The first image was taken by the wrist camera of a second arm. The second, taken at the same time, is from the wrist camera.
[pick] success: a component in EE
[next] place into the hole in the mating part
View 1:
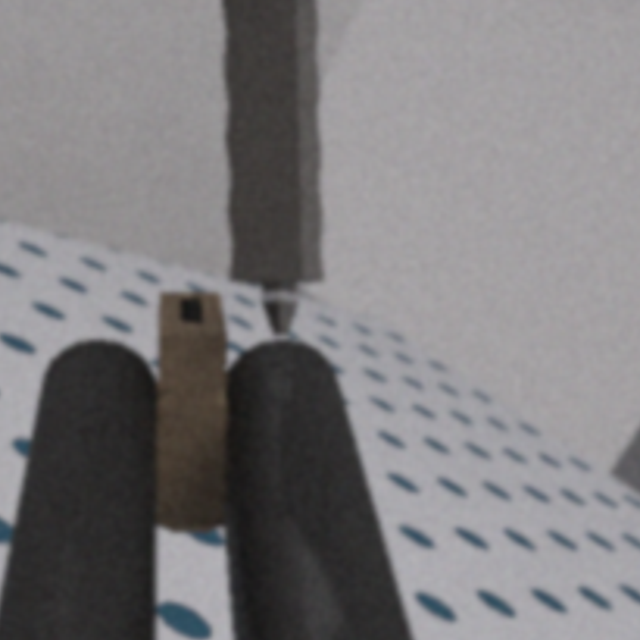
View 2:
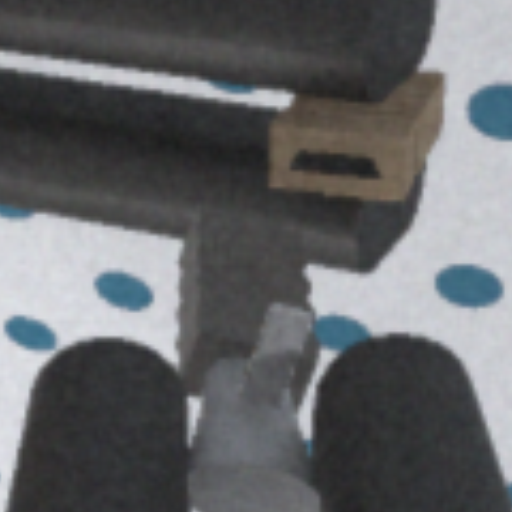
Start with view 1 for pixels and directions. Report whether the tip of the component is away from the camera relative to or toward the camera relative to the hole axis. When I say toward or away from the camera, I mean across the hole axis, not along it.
Toward
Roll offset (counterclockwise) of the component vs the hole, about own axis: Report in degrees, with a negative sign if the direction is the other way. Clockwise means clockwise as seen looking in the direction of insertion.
-17
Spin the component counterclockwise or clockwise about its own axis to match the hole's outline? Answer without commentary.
Counterclockwise
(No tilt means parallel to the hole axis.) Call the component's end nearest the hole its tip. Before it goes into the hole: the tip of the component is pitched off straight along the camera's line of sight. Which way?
Toward the lens
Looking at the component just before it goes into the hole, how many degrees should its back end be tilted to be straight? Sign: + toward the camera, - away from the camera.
+19°
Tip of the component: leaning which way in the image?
Right
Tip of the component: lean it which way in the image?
Left
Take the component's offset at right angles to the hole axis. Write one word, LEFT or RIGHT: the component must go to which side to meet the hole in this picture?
LEFT
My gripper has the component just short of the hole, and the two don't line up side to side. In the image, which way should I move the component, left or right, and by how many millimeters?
Left, 9 mm
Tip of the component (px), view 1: (280, 335)
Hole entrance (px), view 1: (191, 309)
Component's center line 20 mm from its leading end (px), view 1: (275, 129)
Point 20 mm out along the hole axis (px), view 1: (193, 119)
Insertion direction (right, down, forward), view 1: [0.00, 0.93, 0.37]
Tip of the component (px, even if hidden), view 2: (239, 229)
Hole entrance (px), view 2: (335, 164)
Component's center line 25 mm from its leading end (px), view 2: (245, 330)
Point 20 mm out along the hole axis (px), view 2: (282, 240)
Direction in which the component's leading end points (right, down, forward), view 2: [0.02, -0.47, 0.88]
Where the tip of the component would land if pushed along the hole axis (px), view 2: (241, 227)
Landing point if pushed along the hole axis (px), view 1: (280, 341)
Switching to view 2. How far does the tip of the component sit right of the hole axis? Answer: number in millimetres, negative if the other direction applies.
-10
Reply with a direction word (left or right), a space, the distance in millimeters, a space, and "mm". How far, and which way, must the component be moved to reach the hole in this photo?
right 10 mm
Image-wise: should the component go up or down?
Up
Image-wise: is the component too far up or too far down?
Too far down
